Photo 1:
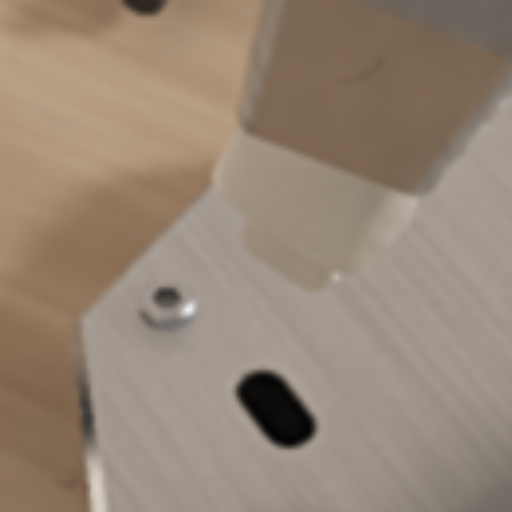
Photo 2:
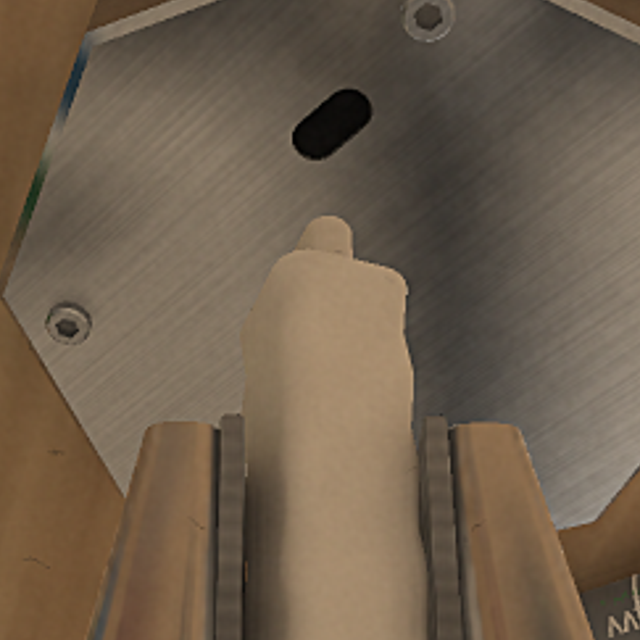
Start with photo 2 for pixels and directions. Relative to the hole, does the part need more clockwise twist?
Yes.
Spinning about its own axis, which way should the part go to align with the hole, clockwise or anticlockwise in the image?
It should go clockwise.
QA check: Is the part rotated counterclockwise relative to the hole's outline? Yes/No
Yes
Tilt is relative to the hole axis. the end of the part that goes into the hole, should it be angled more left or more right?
right
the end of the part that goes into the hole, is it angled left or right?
left
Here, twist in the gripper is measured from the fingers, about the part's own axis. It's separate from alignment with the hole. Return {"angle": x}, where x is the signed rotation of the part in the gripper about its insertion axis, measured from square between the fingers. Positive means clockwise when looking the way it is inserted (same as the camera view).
{"angle": 19}
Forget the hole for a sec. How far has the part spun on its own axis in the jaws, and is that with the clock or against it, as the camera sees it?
19 degrees with the clock
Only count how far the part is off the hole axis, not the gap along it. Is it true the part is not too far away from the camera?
No
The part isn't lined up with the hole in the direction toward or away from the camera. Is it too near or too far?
Too far
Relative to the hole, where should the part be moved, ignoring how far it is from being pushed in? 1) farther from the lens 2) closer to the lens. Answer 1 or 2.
2
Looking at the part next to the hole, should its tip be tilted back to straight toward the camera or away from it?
Its tip should be tilted back away from the camera.
